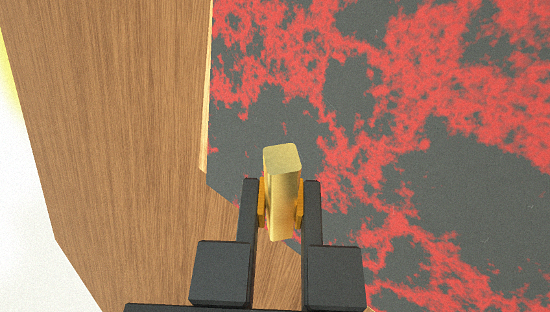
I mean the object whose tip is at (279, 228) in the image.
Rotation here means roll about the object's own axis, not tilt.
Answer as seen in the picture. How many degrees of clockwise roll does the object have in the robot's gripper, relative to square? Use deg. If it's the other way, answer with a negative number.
-14

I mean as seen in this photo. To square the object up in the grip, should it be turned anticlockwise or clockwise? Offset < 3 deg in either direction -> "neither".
clockwise

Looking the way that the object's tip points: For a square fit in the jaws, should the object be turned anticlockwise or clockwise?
clockwise
